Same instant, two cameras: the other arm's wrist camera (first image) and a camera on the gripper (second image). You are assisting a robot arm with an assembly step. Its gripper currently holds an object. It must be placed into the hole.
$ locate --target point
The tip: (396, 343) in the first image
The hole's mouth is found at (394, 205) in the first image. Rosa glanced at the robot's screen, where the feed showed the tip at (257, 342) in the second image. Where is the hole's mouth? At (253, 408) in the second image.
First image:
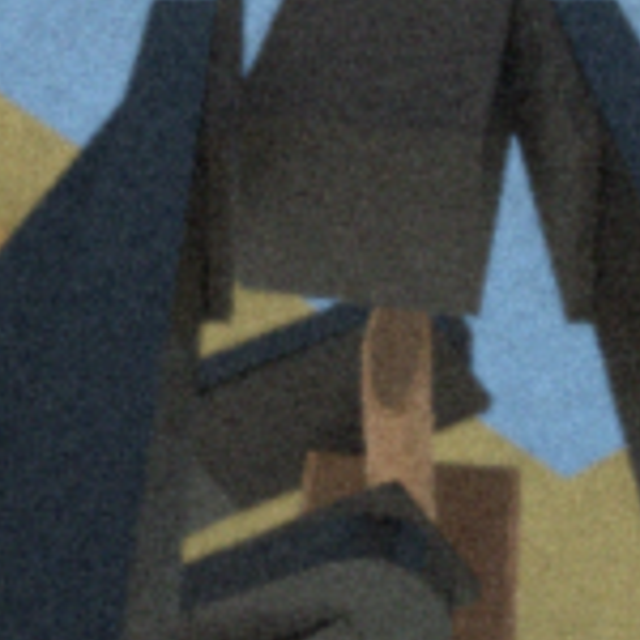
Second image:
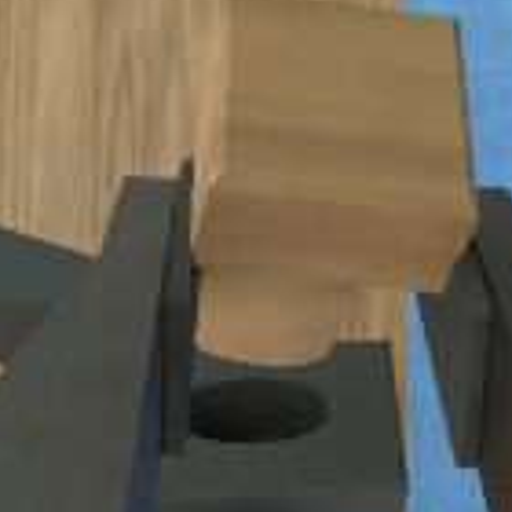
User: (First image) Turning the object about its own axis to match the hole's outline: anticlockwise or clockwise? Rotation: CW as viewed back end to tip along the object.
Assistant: Anticlockwise

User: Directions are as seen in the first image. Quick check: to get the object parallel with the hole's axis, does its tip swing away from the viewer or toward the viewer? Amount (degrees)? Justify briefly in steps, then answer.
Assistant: Tip at (396, 343)
10 mm back along its center line: (399, 422)
If it were straight, that would be at (396, 435)
The difference has a component of 11.9 px away from the viewer
At about 8.38 px/mm, that's 11.9 / 8.38 = 1.4 mm
Its back end leans asin(1.4 / 10) = 8° that way, so its tip points toward the viewer
So: 8° away

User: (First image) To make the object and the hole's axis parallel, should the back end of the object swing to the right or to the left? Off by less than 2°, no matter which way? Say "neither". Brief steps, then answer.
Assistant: Tip at (396, 343)
10 mm back along its center line: (399, 422)
If it were straight, that would be at (396, 435)
The difference has a component of 2.5 px to the right
At about 11.62 px/mm, that's 2.5 / 11.62 = 0.2 mm
Its back end leans asin(0.2 / 10) = 1° that way, so its tip points to the left
So: neither
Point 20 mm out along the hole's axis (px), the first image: (395, 398)
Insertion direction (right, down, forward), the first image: [-0.03, -0.90, -0.43]
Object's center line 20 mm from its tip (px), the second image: (295, 231)
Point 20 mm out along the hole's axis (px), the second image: (259, 312)
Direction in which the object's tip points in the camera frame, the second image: [-0.15, 0.64, 0.75]
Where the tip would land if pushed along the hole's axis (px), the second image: (252, 408)
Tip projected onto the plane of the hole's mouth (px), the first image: (394, 205)
